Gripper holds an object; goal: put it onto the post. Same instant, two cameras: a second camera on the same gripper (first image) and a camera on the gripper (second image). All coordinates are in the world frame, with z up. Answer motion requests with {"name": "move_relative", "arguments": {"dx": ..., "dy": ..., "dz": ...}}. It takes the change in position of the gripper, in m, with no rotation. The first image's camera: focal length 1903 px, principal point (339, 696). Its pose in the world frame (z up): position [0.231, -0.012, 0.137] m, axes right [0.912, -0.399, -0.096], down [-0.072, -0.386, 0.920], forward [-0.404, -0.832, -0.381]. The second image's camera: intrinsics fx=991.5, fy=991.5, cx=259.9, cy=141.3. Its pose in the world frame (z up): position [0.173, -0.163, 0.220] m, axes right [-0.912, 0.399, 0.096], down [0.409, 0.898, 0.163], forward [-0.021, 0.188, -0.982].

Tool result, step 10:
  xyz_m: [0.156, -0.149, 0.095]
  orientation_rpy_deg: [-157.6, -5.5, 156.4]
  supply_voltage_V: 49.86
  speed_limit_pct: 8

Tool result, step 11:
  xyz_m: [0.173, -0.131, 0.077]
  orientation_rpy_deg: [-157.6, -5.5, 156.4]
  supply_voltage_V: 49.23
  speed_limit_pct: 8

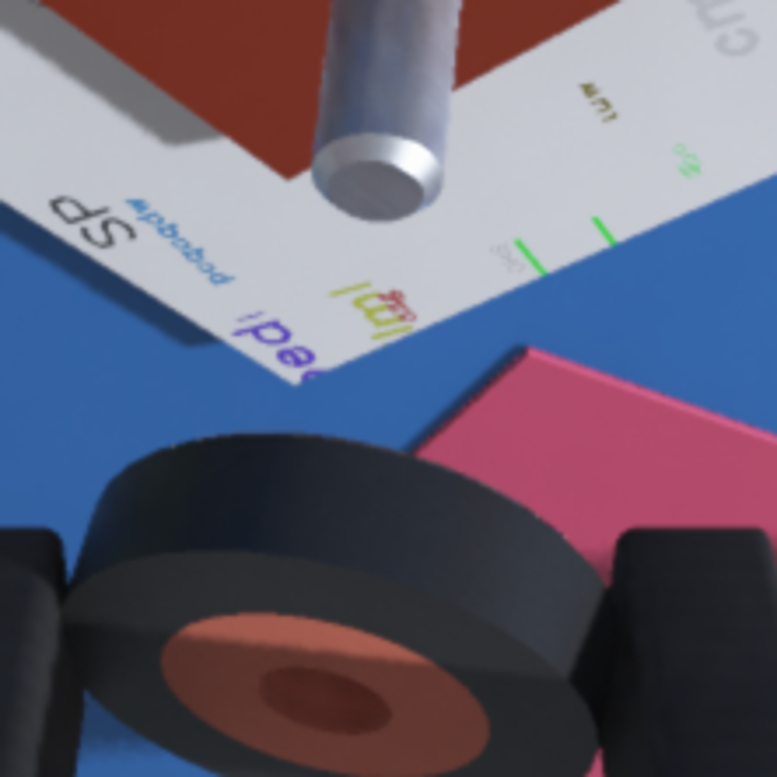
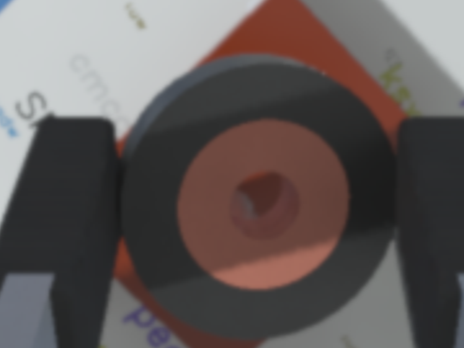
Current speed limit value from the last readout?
8%

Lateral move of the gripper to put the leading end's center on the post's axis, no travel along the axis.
{"name": "move_relative", "arguments": {"dx": 0.006, "dy": 0.016, "dz": 0.000}}

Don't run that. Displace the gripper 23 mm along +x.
{"name": "move_relative", "arguments": {"dx": 0.023, "dy": 0.000, "dz": 0.000}}

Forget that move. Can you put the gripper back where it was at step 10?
{"name": "move_relative", "arguments": {"dx": -0.017, "dy": -0.018, "dz": 0.018}}
